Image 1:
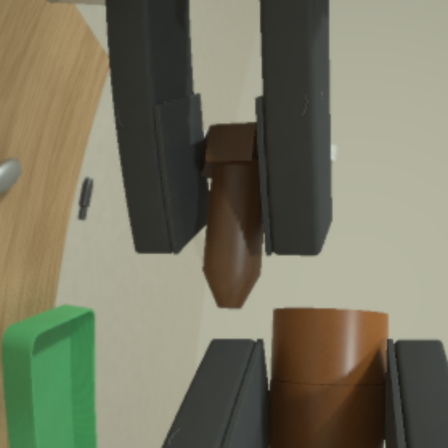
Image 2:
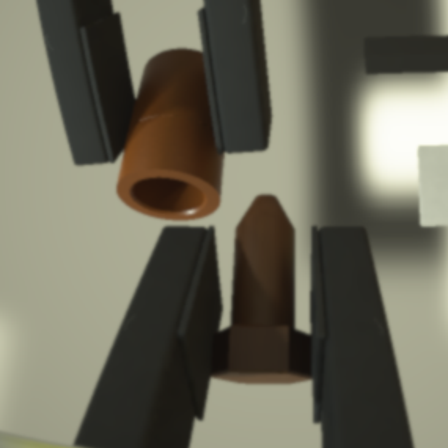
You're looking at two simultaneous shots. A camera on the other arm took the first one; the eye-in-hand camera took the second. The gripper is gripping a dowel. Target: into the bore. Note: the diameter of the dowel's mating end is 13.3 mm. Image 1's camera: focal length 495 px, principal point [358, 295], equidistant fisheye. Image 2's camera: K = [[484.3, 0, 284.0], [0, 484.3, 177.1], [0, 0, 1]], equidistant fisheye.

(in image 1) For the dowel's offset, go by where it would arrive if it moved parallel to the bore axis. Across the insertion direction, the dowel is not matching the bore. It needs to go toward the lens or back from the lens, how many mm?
Toward the lens, 6 mm.
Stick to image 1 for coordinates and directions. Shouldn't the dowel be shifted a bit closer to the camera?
Yes
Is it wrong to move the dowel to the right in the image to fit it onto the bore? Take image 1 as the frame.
No
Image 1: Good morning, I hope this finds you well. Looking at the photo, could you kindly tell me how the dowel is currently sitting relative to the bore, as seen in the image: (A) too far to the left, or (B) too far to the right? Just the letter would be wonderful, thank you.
A
